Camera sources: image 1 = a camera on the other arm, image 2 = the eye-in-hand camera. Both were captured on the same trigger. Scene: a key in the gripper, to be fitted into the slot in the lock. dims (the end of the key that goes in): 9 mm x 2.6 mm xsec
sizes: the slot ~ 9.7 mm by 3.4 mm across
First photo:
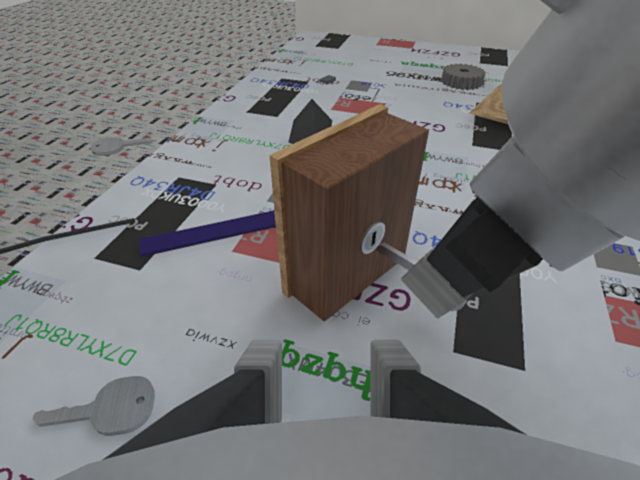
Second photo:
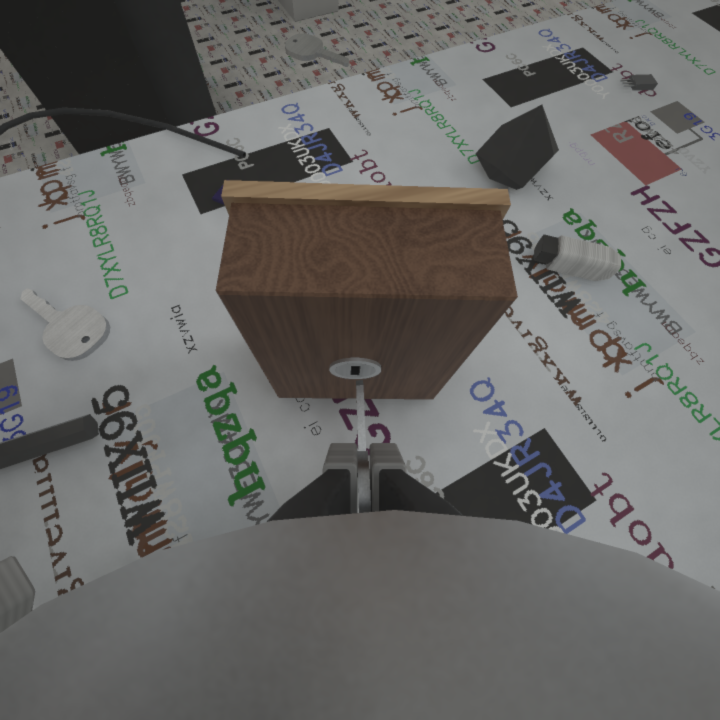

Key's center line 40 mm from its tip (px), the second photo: (363, 493)
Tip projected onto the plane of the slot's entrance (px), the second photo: (359, 376)
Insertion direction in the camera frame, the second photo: [0.00, -0.92, 0.39]
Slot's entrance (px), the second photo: (355, 370)
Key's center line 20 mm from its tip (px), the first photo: (408, 265)
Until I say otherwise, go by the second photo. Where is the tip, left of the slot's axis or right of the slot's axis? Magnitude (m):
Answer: Right, 0.0016 m
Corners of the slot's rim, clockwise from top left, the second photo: (350, 365), (360, 365), (359, 375), (350, 375)
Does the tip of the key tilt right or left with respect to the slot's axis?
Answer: Left
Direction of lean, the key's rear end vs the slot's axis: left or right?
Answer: Right
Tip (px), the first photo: (377, 247)
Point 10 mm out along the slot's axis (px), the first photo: (388, 247)
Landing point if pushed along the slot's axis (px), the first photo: (374, 245)
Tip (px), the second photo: (359, 381)
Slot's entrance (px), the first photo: (373, 238)
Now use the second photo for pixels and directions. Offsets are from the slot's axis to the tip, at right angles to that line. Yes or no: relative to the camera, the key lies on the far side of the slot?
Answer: Yes
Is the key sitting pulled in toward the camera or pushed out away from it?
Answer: Pushed out away from the camera, 6.1 mm.
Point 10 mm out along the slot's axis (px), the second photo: (355, 396)
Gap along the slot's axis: 0.0021 m
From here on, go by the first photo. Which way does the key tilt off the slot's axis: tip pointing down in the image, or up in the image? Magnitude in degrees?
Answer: Down, 1 degree
